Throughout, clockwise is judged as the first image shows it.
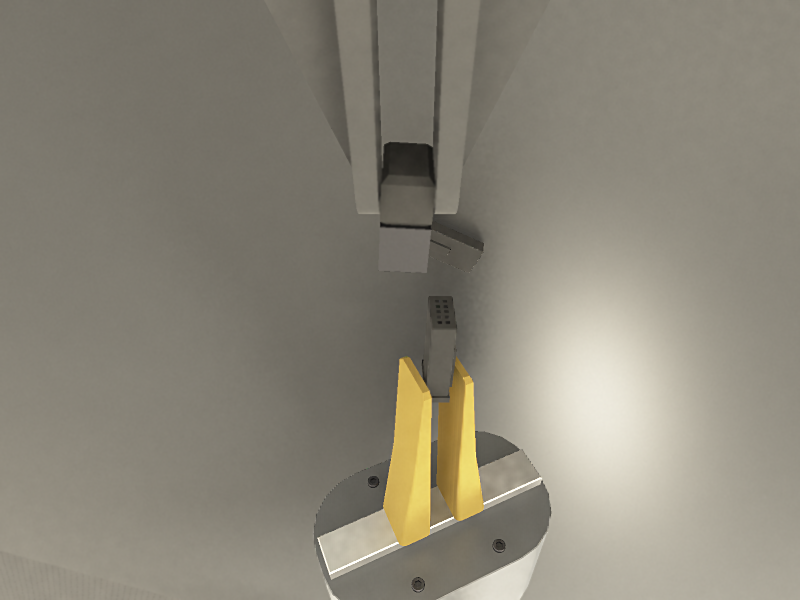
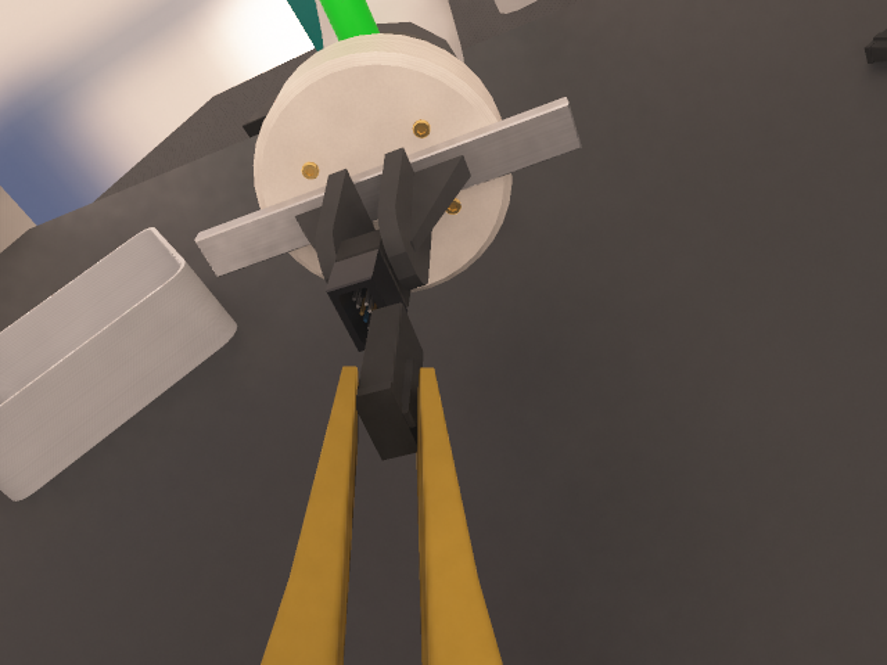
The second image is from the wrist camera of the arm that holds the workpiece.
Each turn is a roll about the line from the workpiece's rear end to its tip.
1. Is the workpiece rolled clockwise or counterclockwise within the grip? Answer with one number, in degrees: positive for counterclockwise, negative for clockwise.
-22
